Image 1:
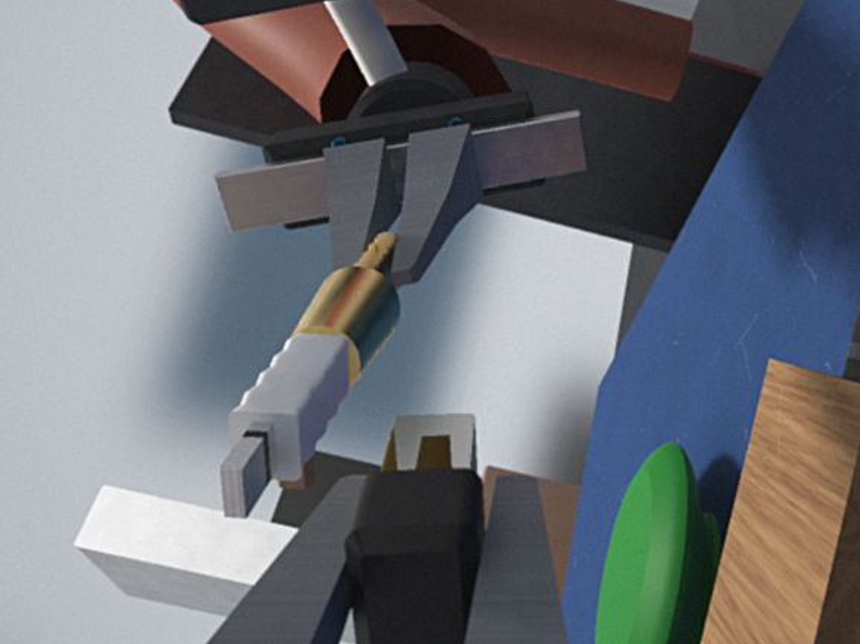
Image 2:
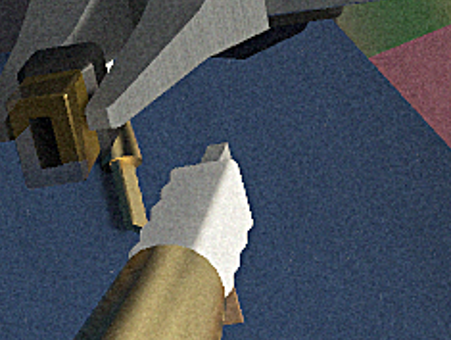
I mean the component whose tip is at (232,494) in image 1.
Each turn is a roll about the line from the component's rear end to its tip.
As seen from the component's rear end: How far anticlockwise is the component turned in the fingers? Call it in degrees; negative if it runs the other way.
12
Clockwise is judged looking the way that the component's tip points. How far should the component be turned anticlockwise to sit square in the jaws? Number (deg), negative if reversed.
-12
